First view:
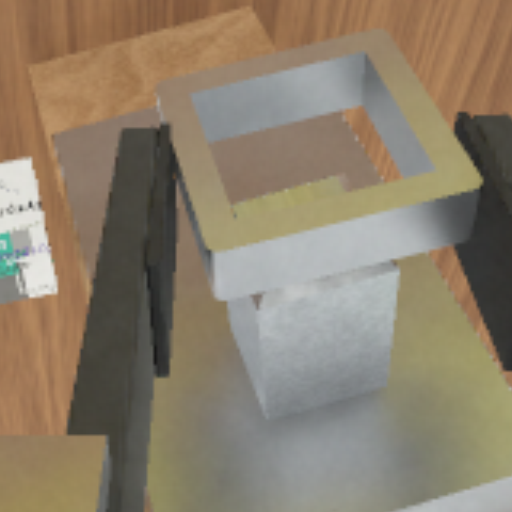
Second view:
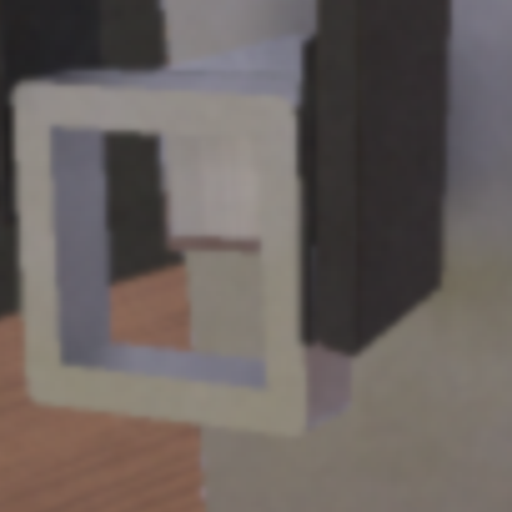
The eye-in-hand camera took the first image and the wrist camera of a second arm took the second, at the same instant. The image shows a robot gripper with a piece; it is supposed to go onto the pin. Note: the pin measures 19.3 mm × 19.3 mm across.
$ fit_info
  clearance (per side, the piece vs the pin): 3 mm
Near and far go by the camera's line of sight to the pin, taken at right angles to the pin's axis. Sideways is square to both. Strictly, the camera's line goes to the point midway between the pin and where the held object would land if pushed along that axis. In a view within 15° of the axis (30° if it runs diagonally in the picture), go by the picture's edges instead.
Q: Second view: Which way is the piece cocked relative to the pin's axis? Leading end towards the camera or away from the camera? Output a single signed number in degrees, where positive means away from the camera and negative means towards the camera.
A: 0
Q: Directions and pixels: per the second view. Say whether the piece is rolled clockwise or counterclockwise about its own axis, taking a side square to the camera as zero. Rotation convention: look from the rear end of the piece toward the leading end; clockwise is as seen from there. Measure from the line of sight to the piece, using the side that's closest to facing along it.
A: Clockwise
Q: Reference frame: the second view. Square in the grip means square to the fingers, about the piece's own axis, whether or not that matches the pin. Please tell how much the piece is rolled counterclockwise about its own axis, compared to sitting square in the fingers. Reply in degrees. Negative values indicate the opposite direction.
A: 13
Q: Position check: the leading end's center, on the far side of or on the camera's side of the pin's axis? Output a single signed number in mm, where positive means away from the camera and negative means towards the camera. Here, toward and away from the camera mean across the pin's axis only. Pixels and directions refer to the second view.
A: 5.3
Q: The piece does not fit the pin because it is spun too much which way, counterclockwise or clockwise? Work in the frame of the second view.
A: clockwise
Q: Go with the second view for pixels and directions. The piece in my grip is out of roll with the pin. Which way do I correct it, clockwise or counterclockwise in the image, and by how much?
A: Counterclockwise, by 3°.
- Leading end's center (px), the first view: [305, 182]
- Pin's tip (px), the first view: [302, 228]
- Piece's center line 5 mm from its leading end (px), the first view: [305, 156]
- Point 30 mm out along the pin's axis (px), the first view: [298, 40]
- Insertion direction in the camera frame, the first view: [0.14, 0.62, 0.77]
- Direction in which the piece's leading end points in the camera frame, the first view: [0.14, 0.62, 0.77]
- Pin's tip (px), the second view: [228, 165]
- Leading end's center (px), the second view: [206, 235]
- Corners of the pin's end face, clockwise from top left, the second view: [161, 92], [285, 92], [297, 239], [173, 235]
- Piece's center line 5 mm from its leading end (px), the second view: [180, 245]
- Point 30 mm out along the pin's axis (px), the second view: [64, 222]
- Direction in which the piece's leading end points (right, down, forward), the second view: [0.50, -0.08, 0.86]
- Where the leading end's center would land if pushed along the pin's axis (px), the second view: [208, 234]
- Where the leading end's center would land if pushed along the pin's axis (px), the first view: [305, 185]
